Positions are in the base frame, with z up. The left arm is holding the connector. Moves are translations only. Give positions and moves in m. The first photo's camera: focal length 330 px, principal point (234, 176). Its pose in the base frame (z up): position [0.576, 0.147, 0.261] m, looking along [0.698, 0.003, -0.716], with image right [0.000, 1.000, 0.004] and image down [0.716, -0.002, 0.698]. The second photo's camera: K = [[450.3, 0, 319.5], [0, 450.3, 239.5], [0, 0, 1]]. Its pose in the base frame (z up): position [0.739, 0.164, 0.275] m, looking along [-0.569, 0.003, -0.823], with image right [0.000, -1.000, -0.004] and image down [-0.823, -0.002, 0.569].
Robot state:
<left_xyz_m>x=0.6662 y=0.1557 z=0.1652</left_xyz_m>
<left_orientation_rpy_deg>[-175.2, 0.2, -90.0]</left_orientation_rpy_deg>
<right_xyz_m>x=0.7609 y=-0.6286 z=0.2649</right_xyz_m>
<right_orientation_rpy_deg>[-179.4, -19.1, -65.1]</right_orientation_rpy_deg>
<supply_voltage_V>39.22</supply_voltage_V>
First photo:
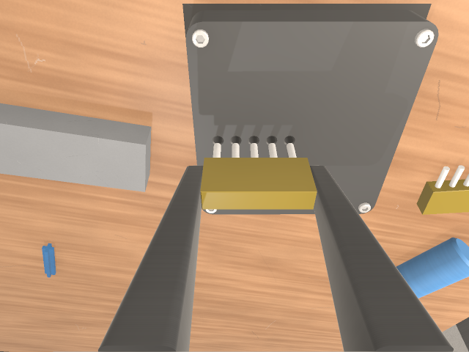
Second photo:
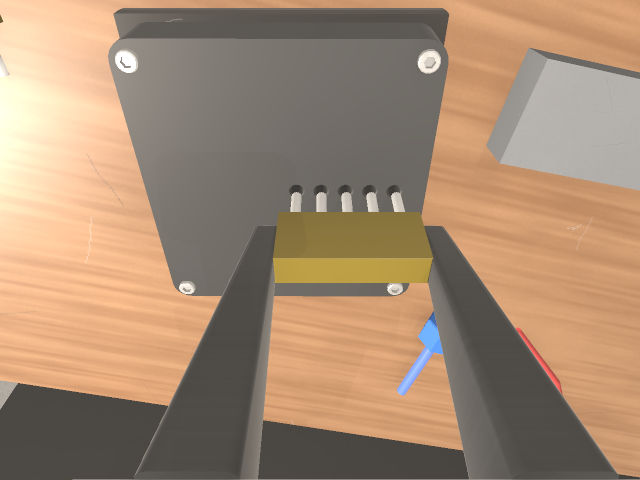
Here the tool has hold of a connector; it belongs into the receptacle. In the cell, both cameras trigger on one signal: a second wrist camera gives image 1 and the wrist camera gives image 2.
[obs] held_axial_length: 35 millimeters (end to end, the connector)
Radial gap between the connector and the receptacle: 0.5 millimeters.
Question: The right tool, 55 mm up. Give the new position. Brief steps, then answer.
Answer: Now at x=0.7609 y=-0.6286 z=0.2649
Move by x=0.0000 y=0.0000 z=0.0550
x: 0.7609 + 0.0000 = 0.7609
y: -0.6286 + 0.0000 = -0.6286
z: 0.2649 + 0.0550 = 0.3199
Answer: x=0.7609 y=-0.6286 z=0.3199
